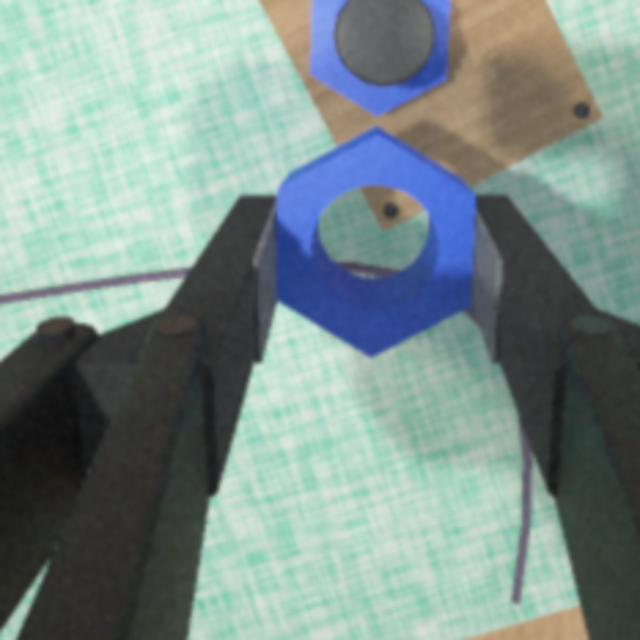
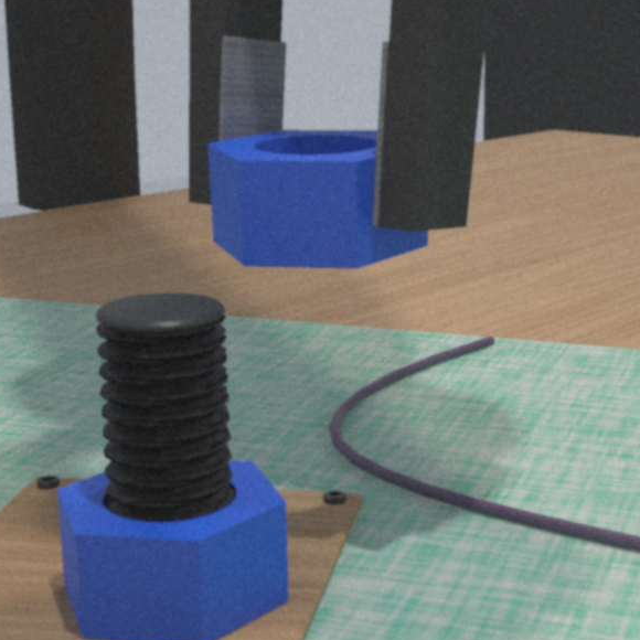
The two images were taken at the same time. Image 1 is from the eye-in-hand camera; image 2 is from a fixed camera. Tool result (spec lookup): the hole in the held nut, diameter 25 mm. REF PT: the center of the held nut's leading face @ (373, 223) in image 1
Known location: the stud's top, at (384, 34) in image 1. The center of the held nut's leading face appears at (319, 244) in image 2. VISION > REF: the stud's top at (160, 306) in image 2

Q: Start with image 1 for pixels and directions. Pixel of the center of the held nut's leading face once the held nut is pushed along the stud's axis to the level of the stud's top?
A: (373, 218)

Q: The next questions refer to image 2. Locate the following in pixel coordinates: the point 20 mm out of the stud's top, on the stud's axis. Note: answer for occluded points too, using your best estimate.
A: (154, 196)

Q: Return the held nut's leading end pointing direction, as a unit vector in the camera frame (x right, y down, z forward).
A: [0.02, 0.96, 0.29]

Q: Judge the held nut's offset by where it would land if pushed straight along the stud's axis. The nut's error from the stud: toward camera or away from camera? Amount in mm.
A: Away from camera, 29.3 mm.

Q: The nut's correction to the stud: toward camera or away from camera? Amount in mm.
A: Toward camera, 29.3 mm.

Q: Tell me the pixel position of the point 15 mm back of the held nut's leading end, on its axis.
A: (317, 171)

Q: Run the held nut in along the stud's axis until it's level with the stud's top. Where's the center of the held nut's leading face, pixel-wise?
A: (319, 266)

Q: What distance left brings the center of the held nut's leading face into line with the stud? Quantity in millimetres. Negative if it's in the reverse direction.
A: 30.6

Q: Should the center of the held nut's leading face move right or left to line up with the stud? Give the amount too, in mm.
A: Left, 30.6 mm

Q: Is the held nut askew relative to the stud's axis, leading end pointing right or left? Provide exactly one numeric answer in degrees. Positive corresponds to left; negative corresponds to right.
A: -1

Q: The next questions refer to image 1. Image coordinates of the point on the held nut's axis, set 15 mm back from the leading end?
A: (374, 240)

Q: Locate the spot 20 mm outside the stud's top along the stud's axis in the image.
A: (388, 32)

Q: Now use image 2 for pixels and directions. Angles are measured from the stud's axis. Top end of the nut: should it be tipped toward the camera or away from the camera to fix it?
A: away

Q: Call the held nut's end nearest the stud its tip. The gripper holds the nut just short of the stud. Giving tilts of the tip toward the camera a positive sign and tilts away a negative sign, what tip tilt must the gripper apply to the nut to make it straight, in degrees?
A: +2°

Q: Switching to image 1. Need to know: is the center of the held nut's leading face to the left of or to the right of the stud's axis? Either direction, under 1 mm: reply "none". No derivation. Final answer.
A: Left

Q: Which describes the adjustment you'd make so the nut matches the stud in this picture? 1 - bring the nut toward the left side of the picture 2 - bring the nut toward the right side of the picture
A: 2
